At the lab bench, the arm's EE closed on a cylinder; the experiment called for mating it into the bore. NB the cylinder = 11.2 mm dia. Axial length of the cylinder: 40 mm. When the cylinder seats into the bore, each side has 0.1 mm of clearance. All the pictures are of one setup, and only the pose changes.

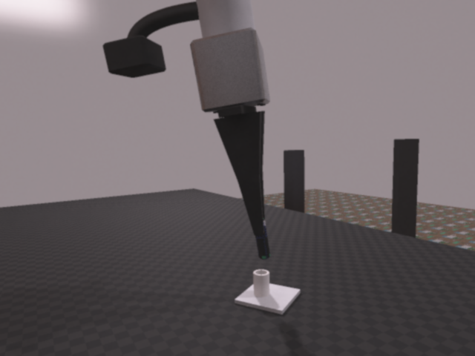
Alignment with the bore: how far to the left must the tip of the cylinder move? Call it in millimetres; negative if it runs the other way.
3.6

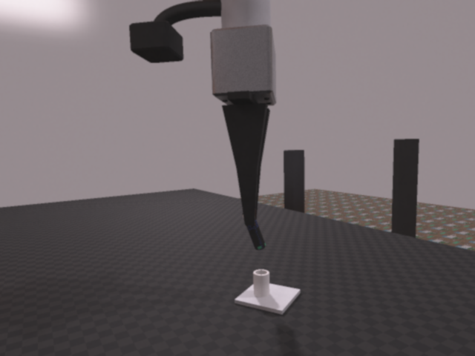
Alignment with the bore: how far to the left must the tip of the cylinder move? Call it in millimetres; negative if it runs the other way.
0.3

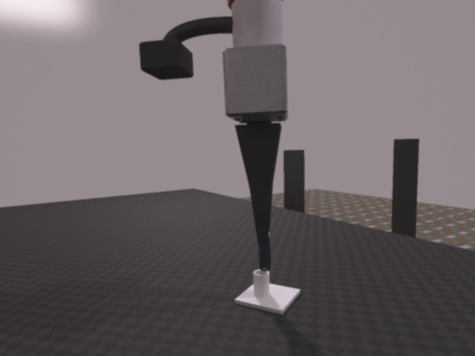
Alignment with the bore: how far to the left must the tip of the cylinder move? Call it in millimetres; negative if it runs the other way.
3.8

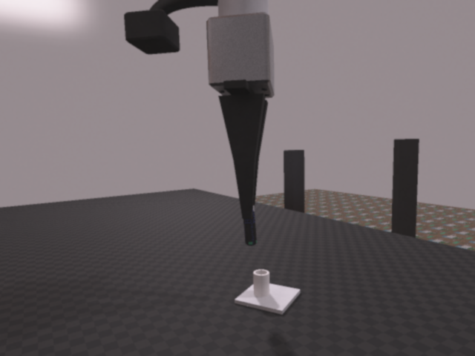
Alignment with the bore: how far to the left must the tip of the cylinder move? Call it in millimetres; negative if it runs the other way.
-9.0
